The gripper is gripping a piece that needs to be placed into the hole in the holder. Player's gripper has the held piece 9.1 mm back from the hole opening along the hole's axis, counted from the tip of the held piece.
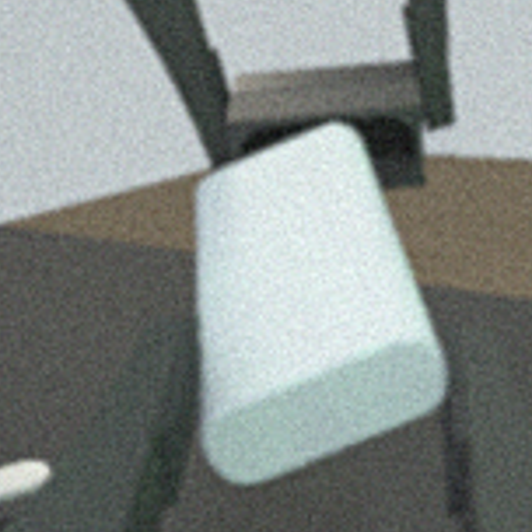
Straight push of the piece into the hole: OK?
No. Swing the piece's back end 6° left and 2° away from the camera, pivoting on its tip. Turn it 17° clockwise, as seen from its back end. Shift the piece 9.0 mm right and 1.3 mm toward the camera. Then push it straight in.
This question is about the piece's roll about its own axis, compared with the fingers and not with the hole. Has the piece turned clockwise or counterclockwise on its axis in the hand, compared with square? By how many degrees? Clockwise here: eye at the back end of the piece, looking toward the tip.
Counterclockwise, 23°
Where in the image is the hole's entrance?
[328, 154]
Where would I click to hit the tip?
[281, 178]
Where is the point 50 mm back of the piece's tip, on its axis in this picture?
[304, 300]
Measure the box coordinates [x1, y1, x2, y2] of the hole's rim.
[240, 115, 416, 192]
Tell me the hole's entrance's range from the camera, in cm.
23.5 cm
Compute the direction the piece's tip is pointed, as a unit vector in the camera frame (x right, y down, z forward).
[-0.14, -0.42, 0.90]
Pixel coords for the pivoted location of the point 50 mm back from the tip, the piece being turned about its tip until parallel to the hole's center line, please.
[272, 311]
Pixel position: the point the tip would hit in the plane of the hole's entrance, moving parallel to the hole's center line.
[282, 159]
